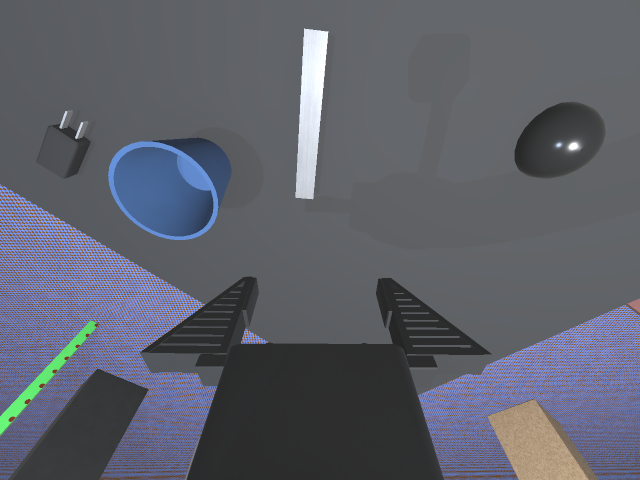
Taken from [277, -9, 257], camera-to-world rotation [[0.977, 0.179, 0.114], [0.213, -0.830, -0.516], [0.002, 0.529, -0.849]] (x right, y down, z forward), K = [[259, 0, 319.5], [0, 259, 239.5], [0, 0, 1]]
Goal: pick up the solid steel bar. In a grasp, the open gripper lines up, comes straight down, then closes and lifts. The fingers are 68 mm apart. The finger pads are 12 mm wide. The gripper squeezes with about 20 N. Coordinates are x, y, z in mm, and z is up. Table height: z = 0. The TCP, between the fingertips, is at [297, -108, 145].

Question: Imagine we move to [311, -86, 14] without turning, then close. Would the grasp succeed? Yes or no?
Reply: No
